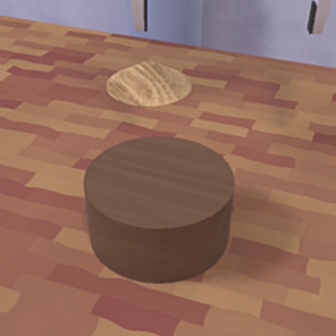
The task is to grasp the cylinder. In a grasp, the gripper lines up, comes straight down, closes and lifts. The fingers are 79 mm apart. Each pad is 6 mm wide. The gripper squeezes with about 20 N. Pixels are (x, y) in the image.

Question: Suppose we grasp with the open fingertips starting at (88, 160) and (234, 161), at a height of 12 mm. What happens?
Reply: The fingers miss it, and close on air.
